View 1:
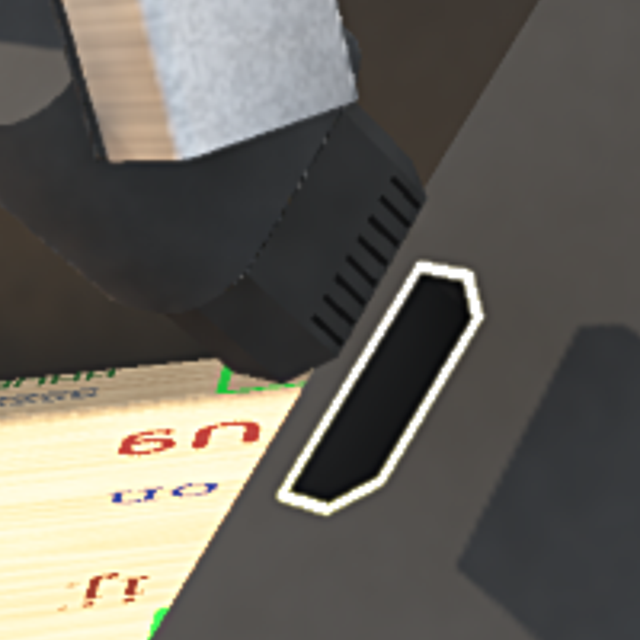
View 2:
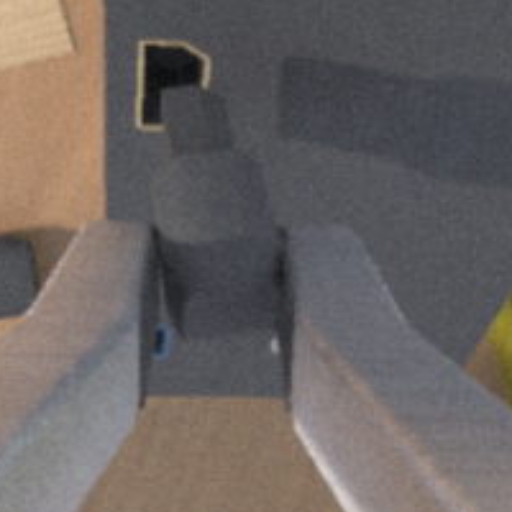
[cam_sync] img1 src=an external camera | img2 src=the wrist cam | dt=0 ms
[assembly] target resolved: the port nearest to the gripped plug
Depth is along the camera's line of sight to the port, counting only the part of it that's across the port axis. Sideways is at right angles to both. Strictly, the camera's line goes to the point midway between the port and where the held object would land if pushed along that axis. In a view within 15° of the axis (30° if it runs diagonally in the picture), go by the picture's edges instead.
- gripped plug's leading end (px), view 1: (341, 270)
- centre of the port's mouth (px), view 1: (390, 389)
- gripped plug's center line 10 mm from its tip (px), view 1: (257, 189)
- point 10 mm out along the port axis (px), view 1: (297, 315)
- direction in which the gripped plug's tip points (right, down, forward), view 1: [0.46, 0.51, 0.73]
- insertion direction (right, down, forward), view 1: [0.57, 0.52, 0.63]
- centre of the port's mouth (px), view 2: (172, 87)
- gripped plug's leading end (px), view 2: (192, 127)
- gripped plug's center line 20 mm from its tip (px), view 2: (215, 247)
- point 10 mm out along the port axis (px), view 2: (171, 140)
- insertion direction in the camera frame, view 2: [-0.03, -0.76, 0.65]
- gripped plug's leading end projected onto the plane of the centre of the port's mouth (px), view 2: (192, 72)
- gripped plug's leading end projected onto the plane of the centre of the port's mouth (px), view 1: (439, 350)
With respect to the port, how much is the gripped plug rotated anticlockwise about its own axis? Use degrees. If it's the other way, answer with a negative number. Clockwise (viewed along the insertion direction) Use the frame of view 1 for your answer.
4.2
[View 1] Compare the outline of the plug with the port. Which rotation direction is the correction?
Clockwise
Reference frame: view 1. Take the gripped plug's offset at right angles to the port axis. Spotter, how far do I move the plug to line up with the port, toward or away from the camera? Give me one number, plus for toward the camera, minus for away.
-2 mm
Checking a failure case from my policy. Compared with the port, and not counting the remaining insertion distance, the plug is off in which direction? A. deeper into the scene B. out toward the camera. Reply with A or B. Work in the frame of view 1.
B
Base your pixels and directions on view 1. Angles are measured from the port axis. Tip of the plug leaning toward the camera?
No
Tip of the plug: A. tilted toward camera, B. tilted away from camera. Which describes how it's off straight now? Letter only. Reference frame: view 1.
B
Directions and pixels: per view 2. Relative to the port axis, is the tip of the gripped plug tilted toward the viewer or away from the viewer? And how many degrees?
away, 0.8°
